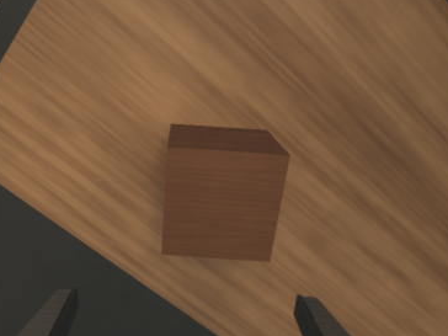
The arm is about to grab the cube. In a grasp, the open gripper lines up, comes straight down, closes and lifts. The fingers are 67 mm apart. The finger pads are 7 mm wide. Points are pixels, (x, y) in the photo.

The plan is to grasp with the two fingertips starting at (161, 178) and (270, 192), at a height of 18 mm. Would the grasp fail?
No.
